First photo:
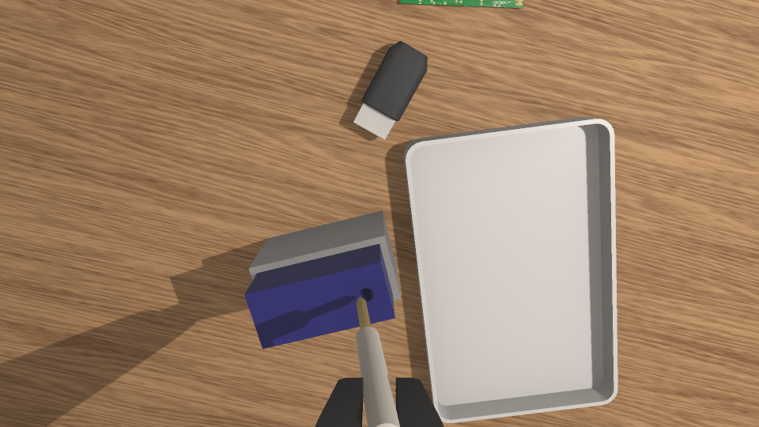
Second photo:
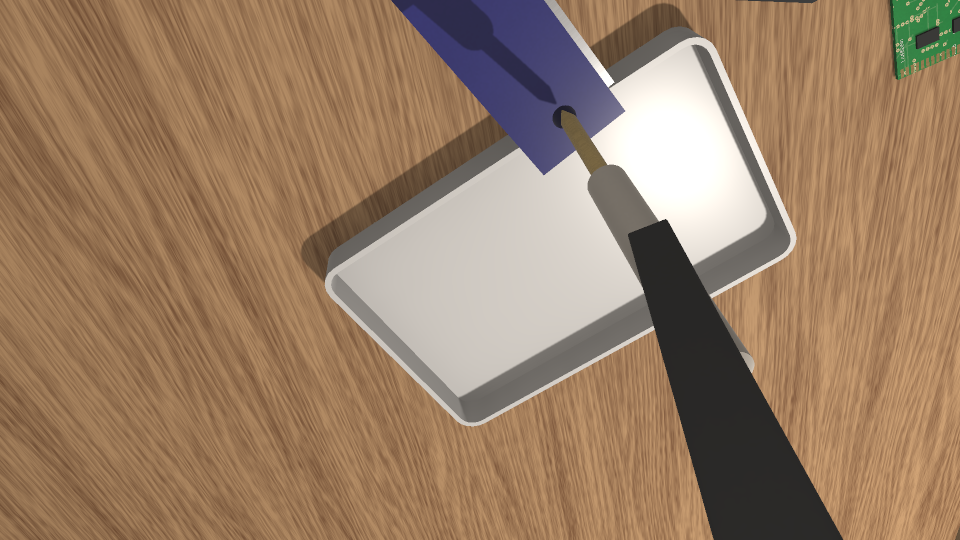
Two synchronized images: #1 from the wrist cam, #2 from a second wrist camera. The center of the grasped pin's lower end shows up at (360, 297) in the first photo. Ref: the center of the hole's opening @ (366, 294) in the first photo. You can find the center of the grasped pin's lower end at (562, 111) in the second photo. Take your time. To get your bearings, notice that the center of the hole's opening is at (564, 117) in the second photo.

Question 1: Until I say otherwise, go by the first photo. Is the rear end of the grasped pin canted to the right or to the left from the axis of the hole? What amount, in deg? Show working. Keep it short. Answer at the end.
Tip at (360, 297)
50 mm back along its center line: (370, 353)
If it were straight, that would be at (357, 355)
The difference has a component of 13.3 px to the right
At about 2.87 px/mm, that's 13.3 / 2.87 = 4.6 mm
Its rear end leans asin(4.6 / 50) = 5° that way, so its tip points to the left
So: 5° right
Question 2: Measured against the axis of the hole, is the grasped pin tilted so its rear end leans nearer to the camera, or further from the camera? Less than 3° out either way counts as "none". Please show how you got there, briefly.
Tip at (360, 297)
50 mm back along its center line: (370, 353)
If it were straight, that would be at (357, 355)
The difference has a component of 1.7 px nearer to the camera
At about 2.58 px/mm, that's 1.7 / 2.58 = 0.7 mm
Its rear end leans asin(0.7 / 50) = 1° that way, so its tip points further from the camera
So: none
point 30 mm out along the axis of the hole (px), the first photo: (365, 325)
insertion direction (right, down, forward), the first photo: [-0.02, -0.25, 0.97]
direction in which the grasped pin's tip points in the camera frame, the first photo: [-0.11, -0.24, 0.96]
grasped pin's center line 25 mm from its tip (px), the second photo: (590, 155)
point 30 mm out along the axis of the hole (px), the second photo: (592, 162)
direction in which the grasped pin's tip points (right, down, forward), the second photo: [-0.16, -0.60, 0.78]
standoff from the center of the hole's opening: 2.5 mm
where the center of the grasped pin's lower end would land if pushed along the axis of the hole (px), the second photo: (560, 108)
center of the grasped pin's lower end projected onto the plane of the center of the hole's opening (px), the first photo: (360, 294)
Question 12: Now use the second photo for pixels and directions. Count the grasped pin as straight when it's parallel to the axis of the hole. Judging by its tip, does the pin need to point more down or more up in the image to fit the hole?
down
